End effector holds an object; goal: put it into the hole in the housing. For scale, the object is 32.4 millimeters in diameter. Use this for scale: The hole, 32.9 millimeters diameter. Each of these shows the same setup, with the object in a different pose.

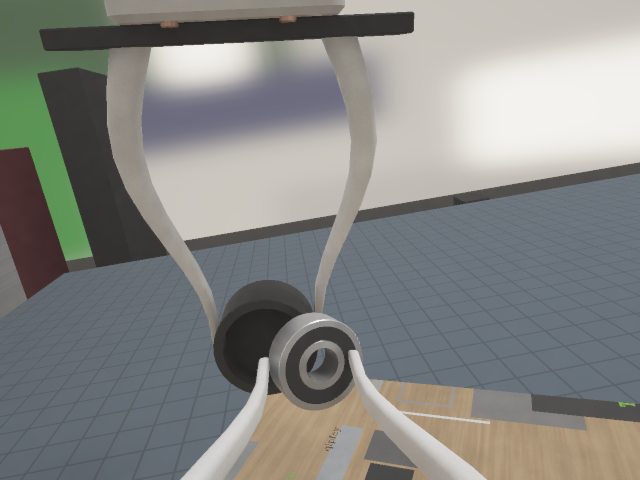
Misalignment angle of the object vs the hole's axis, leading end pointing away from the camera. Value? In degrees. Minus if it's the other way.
9

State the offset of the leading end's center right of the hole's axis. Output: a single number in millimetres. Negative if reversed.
16.7
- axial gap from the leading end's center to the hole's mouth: 7.0 mm

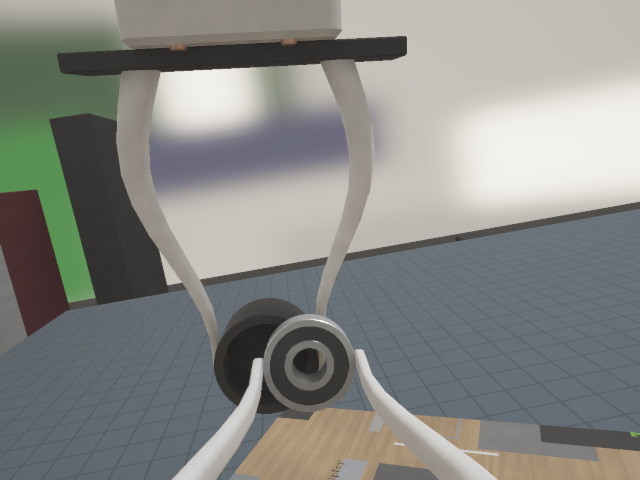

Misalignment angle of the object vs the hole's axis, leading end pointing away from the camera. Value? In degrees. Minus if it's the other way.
8

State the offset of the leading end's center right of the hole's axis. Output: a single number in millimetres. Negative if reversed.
15.7
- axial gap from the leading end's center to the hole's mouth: 5.1 mm

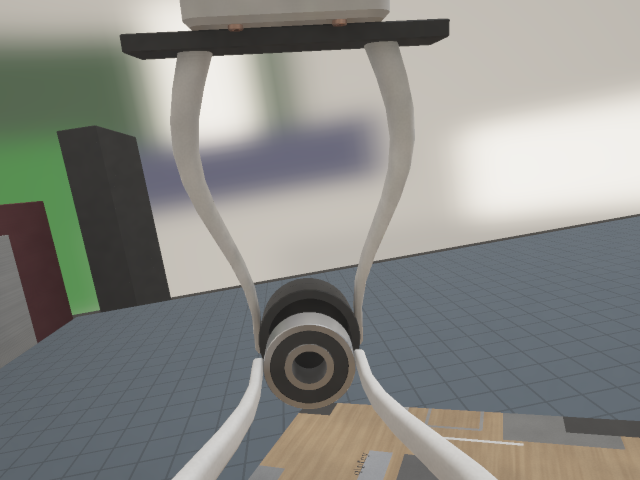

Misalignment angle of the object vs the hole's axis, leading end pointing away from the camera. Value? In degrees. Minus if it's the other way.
-6

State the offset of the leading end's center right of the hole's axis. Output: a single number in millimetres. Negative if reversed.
-0.8
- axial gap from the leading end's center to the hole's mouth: 9.3 mm

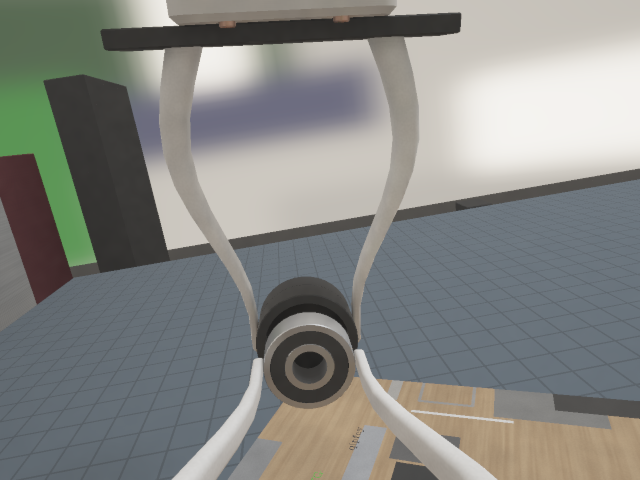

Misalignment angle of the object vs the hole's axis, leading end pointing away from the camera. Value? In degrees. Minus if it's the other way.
0

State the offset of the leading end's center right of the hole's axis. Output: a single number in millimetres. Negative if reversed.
0.0
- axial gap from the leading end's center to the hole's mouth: 8.3 mm

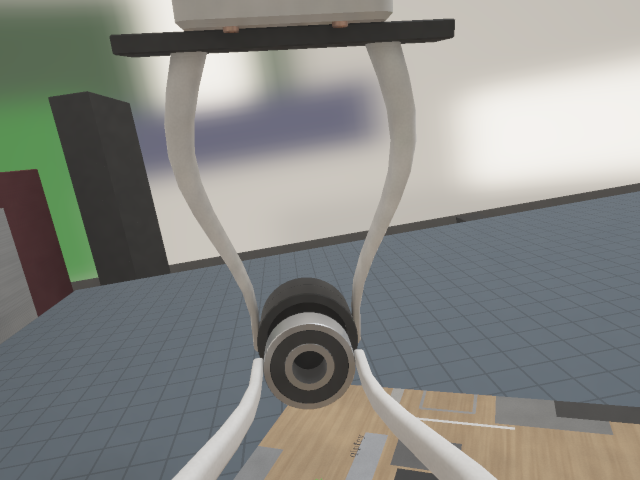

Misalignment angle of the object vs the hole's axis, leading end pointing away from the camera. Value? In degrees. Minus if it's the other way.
0

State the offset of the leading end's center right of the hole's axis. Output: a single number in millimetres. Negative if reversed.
-0.3
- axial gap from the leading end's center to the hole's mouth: 10.7 mm

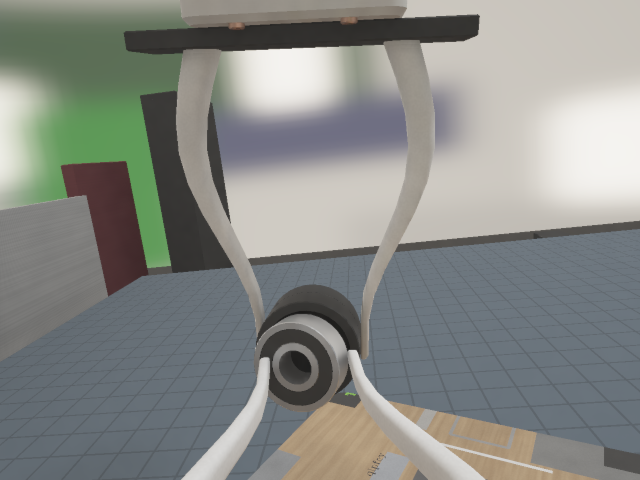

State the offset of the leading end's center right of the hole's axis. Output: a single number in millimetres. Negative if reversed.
0.1
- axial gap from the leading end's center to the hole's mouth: 4.0 mm
